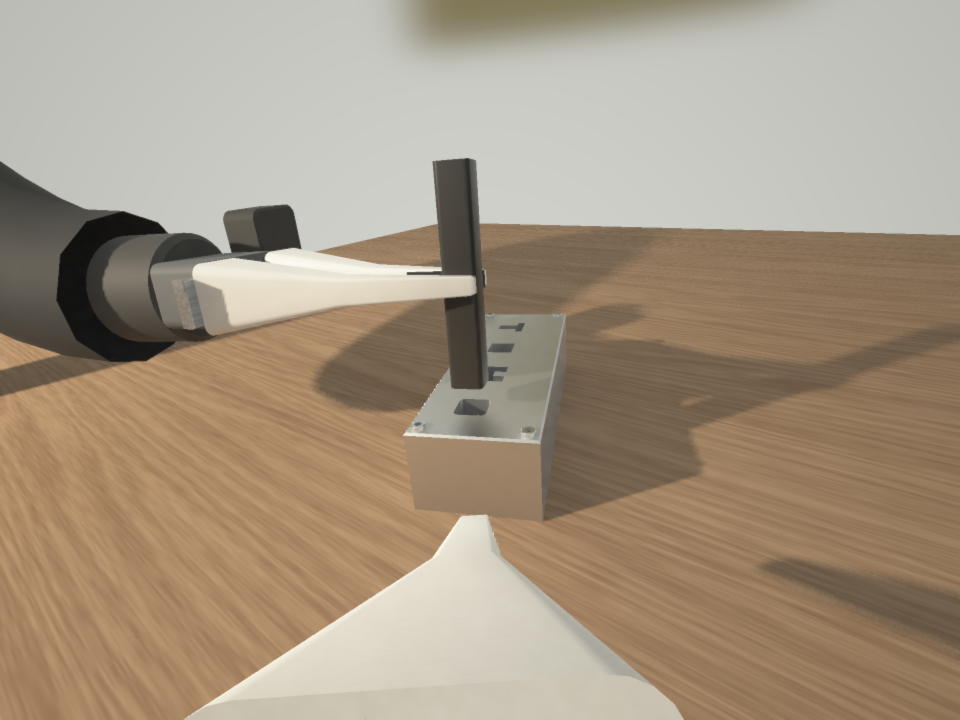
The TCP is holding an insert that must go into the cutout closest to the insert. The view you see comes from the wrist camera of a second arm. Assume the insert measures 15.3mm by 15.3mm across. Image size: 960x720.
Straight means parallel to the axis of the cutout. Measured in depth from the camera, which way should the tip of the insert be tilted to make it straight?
Away from the camera
